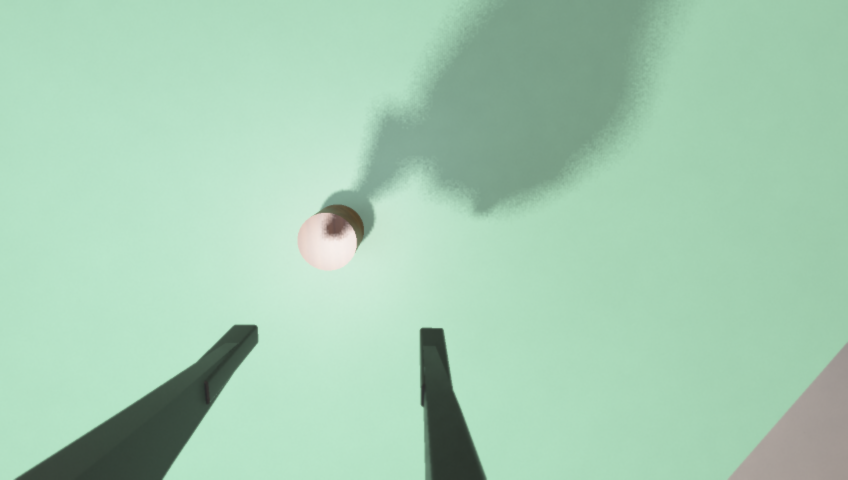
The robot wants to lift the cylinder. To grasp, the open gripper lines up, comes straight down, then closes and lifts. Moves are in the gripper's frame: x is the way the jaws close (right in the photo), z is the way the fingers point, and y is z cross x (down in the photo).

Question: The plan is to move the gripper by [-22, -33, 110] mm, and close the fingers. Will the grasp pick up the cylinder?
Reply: No

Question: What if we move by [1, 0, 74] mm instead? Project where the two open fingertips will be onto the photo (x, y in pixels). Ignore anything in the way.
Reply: [308, 276] and [419, 279]

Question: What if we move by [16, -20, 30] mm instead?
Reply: [316, 265] and [455, 267]

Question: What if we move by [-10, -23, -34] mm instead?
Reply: [177, 309] and [388, 313]

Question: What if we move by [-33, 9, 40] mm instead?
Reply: [221, 314] and [350, 317]
